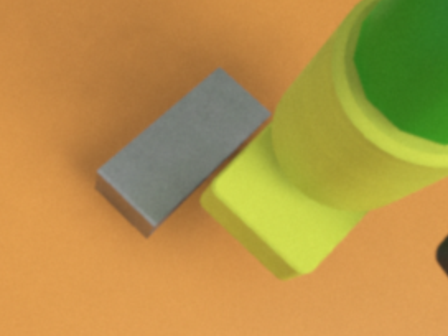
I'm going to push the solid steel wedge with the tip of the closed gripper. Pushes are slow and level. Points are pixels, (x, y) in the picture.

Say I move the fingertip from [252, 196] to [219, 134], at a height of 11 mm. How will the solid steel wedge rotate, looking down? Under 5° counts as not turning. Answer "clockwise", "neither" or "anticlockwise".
anticlockwise
